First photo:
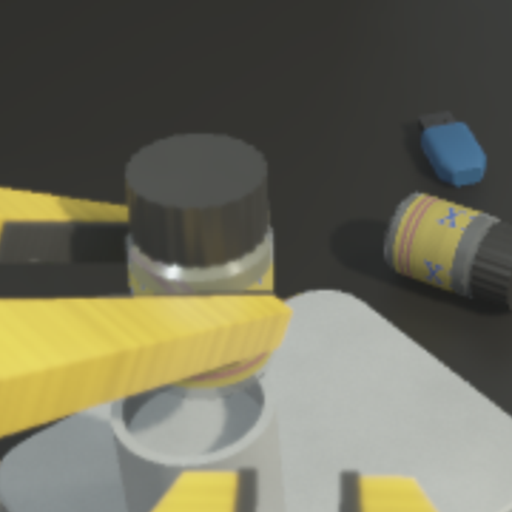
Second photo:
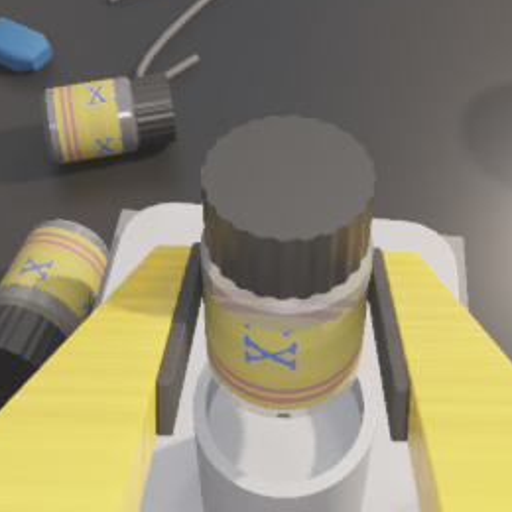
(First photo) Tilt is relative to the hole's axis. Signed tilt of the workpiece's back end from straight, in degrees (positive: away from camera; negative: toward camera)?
+2°
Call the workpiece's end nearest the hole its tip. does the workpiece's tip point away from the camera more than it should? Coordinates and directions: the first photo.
no
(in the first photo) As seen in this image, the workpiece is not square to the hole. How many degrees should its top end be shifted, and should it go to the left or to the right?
3 degrees, to the left
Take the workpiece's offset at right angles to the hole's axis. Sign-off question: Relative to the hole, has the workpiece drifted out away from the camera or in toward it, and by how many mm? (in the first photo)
Out away from the camera, 3 mm
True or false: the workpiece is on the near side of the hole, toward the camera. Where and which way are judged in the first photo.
False
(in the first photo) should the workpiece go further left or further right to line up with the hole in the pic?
further left
